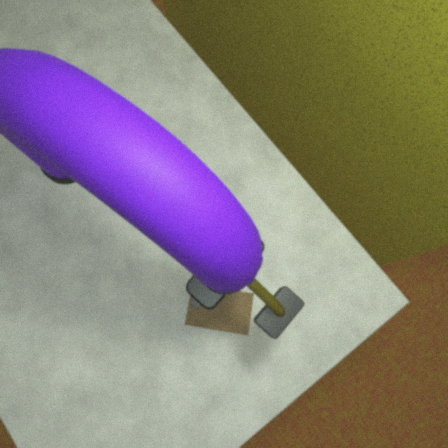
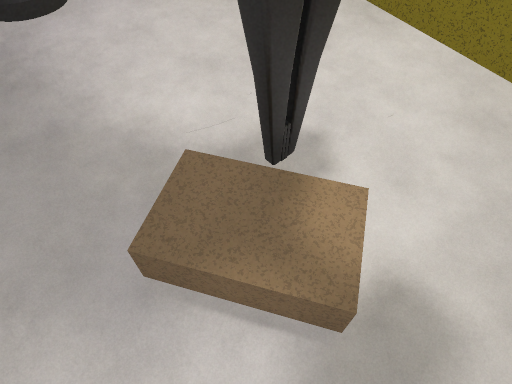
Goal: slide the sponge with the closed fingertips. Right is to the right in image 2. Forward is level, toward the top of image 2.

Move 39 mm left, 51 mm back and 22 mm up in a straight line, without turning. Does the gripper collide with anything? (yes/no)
yes
